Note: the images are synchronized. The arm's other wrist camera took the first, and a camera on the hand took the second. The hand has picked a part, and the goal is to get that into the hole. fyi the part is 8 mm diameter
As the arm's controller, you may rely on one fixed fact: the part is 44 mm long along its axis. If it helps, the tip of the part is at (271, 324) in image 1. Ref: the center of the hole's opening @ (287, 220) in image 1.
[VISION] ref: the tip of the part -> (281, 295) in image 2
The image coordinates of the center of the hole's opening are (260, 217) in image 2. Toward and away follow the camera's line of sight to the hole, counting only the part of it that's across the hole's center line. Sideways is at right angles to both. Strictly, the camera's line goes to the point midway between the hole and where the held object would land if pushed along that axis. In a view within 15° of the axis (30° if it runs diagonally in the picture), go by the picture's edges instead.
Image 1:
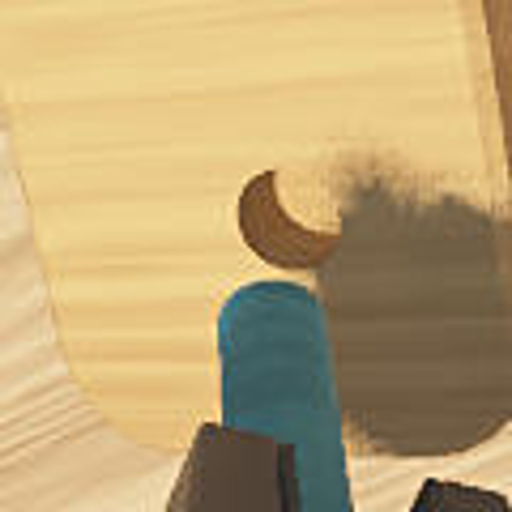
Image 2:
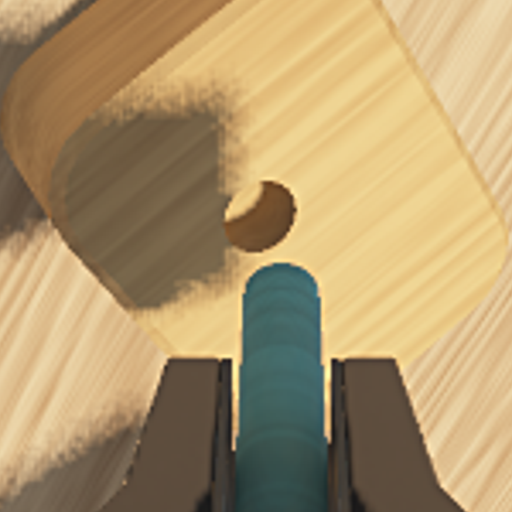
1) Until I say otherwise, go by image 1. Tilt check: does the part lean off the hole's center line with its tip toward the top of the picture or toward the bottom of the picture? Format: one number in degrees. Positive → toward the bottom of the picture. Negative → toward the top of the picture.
-7

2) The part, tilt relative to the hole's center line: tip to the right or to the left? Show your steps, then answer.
Tip at (271, 324)
10 mm back along its center line: (279, 404)
If it were straight, that would be at (220, 384)
The difference has a component of 55.9 px to the right
At about 13.82 px/mm, that's 55.9 / 13.82 = 4.0 mm
Its back end leans asin(4.0 / 10) = 24° that way, so its tip points to the left
Final answer: Left

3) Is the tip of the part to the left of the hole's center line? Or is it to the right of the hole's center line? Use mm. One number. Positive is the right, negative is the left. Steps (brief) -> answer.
Tip at (271, 324), hole at (287, 220)
Gap along the axis ≈ 16.5 mm
Pushed straight in, it lands at (341, 242)
Its miss has a component of 55.4 px to the right
Scale that way ≈ 11.44 px/mm
Offset = 55.4 / 11.44 = 4.8 mm
Final answer: 4.8

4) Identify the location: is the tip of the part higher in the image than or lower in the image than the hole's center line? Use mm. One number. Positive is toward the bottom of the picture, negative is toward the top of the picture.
1.2
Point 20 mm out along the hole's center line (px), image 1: (192, 318)
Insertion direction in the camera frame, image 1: [0.40, -0.35, 0.85]
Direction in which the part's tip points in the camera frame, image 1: [0.00, -0.48, 0.88]
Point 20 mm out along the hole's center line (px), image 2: (339, 296)
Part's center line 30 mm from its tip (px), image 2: (281, 483)
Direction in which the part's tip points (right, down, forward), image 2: [0.00, -0.51, 0.86]
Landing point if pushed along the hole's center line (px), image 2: (221, 229)

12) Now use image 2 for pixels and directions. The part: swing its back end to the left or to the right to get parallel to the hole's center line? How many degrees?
Right, 21 degrees
